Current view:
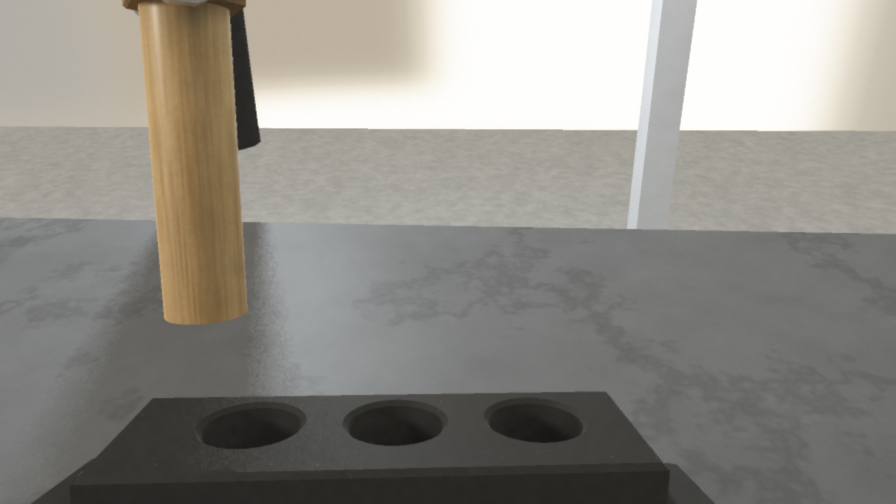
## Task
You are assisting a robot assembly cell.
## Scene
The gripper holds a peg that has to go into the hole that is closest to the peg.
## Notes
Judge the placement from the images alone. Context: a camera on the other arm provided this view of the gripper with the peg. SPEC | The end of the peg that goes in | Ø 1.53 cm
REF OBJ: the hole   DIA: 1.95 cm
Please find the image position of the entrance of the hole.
[251, 423]

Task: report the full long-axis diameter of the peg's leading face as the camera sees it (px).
83 px

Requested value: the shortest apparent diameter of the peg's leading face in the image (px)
19 px

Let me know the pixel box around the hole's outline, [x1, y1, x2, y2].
[200, 403, 301, 446]

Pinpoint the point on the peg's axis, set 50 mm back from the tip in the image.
[187, 48]

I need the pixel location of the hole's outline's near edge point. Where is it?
[254, 445]

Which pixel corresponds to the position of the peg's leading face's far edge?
[207, 304]

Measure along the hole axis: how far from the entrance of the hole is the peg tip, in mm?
22.4 mm

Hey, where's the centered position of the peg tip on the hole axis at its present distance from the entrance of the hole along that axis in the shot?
[247, 315]

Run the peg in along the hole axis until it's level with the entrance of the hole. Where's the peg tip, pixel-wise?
[212, 420]

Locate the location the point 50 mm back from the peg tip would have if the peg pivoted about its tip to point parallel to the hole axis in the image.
[192, 48]

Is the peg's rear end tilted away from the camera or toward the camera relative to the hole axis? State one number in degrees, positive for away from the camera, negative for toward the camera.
1

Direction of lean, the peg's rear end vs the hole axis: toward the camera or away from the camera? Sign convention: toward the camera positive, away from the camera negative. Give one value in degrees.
-1

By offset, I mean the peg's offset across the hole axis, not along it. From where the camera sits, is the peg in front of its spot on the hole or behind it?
behind

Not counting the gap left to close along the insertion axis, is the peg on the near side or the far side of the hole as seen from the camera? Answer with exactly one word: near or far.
far

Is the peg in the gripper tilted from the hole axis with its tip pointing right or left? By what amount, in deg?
right, 1°

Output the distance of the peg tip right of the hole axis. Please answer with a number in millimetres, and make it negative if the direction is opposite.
-7.4

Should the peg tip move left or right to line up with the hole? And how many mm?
right, 7.4 mm
